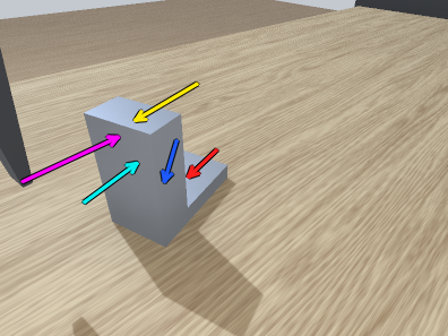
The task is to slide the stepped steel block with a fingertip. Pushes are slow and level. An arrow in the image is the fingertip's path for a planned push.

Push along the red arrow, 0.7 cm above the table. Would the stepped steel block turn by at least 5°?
No
